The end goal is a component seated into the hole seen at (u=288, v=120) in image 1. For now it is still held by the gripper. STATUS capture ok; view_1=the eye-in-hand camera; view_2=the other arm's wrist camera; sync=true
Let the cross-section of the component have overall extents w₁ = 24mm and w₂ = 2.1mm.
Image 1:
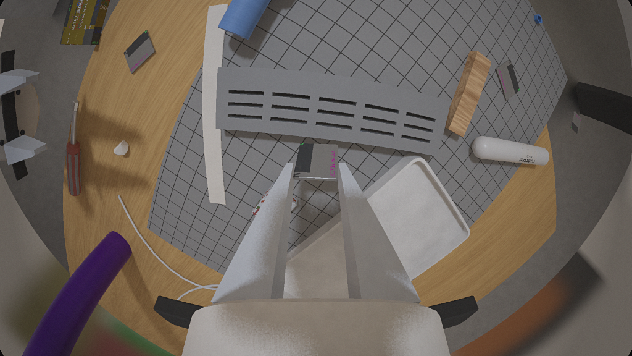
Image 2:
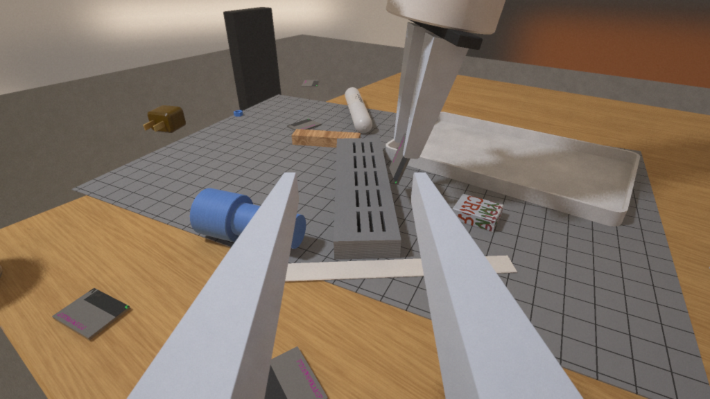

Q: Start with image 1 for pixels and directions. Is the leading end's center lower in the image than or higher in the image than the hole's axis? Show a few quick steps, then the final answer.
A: Leading end at (318, 145), hole at (288, 120)
Gap along the axis ≈ 6.2 mm
Pushed straight in, it lands at (318, 142)
Its miss has a component of 22.3 px toward the bottom of the picture
Scale that way ≈ 1.47 px/mm
Offset = 22.3 / 1.47 = 15.2 mm
Final answer: lower

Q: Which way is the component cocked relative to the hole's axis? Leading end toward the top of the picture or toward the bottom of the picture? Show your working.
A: Leading end at (318, 145)
30 mm back along its center line: (315, 176)
If it were straight, that would be at (320, 161)
The difference has a component of 16.5 px toward the bottom of the picture
At about 1.75 px/mm, that's 16.5 / 1.75 = 9.4 mm
Its tail end leans asin(9.4 / 30) = 18° that way, so its leading end points toward the top of the picture
Final answer: up

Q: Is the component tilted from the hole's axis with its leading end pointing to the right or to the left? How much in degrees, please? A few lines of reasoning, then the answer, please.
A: Leading end at (318, 145)
30 mm back along its center line: (315, 176)
If it were straight, that would be at (320, 161)
The difference has a component of 4.3 px to the left
At about 1.89 px/mm, that's 4.3 / 1.89 = 2.3 mm
Its tail end leans asin(2.3 / 30) = 4° that way, so its leading end points to the right
Final answer: 4° right

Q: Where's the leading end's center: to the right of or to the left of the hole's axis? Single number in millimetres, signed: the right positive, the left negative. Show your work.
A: Leading end at (318, 145), hole at (288, 120)
Gap along the axis ≈ 6.2 mm
Pushed straight in, it lands at (318, 142)
Its miss has a component of 29.6 px to the right
Scale that way ≈ 1.52 px/mm
Offset = 29.6 / 1.52 = 19.5 mm
Final answer: +19.5

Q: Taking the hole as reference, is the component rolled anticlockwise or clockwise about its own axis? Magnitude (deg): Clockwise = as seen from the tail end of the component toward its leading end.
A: 7° anticlockwise

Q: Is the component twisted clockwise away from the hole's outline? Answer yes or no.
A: No

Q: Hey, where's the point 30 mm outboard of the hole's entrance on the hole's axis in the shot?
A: (282, 130)

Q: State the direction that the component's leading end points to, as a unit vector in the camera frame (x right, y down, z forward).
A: [0.07, -0.68, 0.73]

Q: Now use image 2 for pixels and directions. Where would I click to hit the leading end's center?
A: (393, 176)

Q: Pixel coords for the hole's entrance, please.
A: (379, 197)

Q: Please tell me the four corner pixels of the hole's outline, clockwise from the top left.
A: (376, 189), (379, 189), (382, 206), (379, 206)

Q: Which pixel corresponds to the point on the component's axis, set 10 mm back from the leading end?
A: (398, 165)

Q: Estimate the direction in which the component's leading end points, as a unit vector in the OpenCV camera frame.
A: [-0.32, 0.79, 0.53]

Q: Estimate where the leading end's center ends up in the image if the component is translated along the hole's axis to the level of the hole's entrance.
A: (393, 183)

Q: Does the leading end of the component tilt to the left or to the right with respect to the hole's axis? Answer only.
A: left

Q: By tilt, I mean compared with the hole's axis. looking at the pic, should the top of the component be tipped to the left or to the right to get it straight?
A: left

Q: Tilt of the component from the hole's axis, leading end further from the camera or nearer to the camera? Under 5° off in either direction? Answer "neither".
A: neither

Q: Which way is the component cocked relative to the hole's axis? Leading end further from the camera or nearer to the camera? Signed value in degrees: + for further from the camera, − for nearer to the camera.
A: 0
